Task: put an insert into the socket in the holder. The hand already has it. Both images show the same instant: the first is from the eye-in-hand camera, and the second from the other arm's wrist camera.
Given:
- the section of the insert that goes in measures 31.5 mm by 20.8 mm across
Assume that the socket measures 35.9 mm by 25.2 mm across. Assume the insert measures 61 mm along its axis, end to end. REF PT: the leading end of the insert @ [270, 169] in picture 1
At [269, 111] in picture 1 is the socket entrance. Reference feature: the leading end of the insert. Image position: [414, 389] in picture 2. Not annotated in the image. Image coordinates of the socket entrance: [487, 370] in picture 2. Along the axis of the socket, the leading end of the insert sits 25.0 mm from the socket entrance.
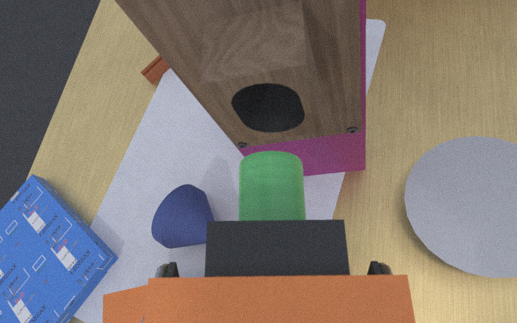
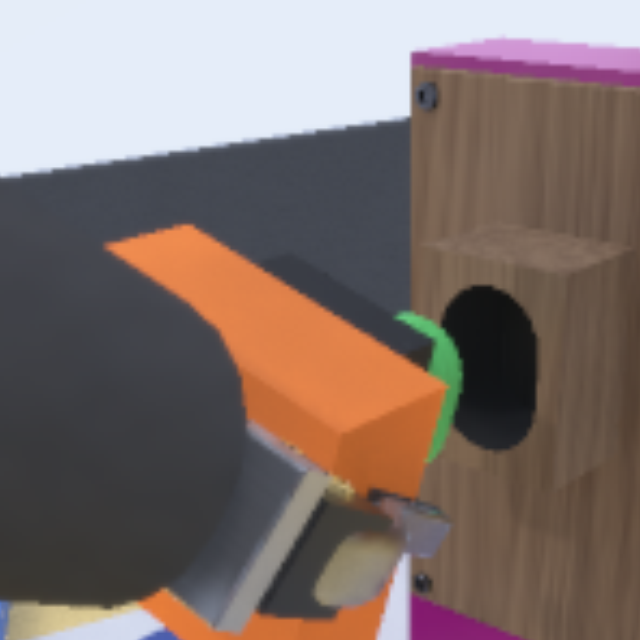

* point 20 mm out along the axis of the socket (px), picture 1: [270, 159]
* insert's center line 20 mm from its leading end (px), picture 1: [271, 227]
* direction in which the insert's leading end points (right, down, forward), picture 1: [-0.01, -0.92, 0.39]
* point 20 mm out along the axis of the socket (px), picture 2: [428, 397]
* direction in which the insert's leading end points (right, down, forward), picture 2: [0.64, -0.39, 0.66]
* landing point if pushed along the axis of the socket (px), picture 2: [489, 355]
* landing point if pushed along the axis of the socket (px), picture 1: [268, 106]

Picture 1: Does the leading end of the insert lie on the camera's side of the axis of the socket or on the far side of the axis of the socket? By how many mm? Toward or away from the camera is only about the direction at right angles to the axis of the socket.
3 mm to the camera's side

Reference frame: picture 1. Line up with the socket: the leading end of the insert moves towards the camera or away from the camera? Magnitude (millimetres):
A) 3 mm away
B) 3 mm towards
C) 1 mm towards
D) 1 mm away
A

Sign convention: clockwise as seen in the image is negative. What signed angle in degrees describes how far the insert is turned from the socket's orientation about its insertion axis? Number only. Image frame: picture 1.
-16
